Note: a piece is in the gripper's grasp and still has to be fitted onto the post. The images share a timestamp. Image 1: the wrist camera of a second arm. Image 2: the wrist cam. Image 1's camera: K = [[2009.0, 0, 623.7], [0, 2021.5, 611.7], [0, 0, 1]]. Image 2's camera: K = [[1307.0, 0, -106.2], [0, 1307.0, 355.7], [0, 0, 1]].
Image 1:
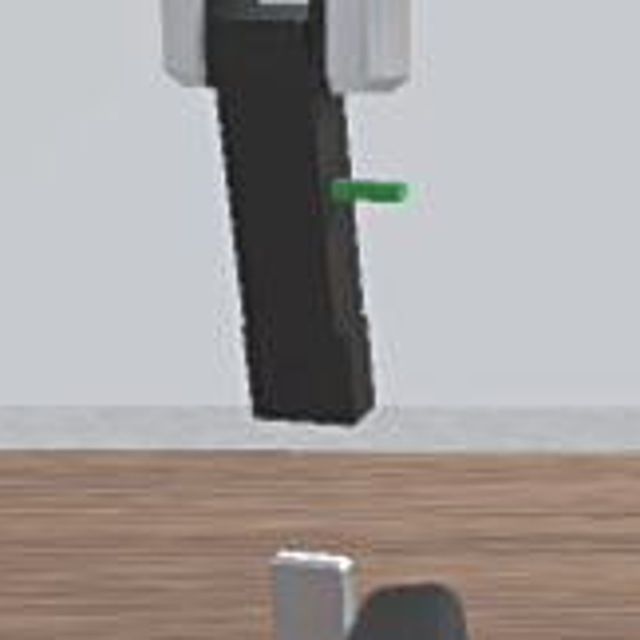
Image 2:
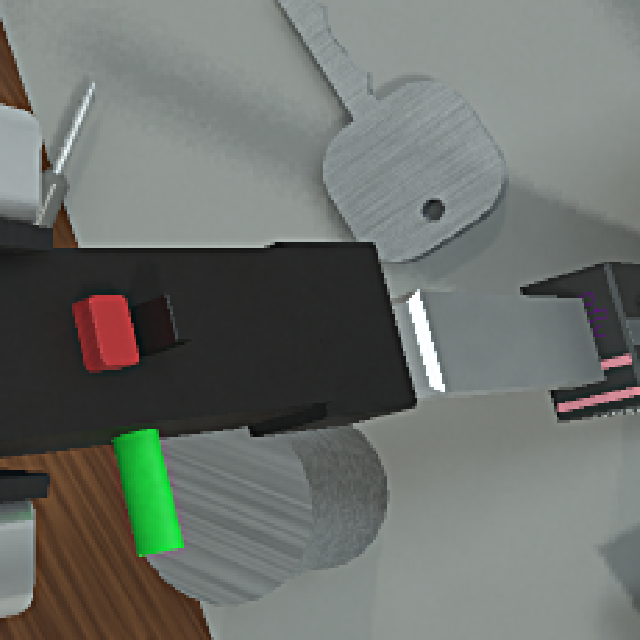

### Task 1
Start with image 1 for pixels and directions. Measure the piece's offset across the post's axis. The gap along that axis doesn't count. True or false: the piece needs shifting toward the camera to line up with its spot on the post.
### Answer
True
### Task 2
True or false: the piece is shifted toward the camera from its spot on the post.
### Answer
False
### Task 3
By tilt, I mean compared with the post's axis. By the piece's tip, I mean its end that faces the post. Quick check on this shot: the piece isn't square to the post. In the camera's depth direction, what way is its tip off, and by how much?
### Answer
Away from the camera, 7.0°
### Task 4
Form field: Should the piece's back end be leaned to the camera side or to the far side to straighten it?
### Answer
The back end should be leaned 7.0° to the far side.
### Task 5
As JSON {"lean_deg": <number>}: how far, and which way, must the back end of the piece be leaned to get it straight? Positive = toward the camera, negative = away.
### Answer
{"lean_deg": -7.0}
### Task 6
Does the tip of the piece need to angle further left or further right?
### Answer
Further left
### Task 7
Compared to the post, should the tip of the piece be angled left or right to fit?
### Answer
Left.
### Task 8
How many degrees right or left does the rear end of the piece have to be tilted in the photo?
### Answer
2.8° right.
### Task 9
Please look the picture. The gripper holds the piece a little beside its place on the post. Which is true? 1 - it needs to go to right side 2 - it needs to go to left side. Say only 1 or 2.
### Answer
2
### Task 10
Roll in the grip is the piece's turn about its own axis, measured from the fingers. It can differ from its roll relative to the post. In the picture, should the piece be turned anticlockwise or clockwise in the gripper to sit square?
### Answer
clockwise
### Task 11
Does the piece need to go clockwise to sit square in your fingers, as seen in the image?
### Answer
Yes
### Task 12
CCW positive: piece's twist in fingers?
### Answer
+15.2°
